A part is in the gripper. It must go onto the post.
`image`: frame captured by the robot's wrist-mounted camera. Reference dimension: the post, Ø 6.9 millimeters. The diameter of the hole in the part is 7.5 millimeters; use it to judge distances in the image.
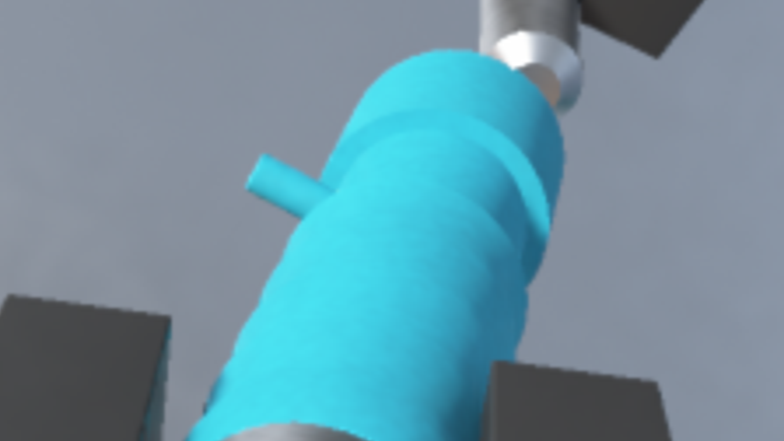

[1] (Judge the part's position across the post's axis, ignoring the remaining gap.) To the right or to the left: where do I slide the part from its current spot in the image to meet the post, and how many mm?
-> To the right, 5 mm
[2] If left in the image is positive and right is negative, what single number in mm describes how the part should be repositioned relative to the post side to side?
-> -5 mm
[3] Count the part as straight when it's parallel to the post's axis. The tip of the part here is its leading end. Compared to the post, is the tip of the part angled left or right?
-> Right.
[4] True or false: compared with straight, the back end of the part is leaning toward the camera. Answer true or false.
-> true
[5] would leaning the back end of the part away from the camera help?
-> yes
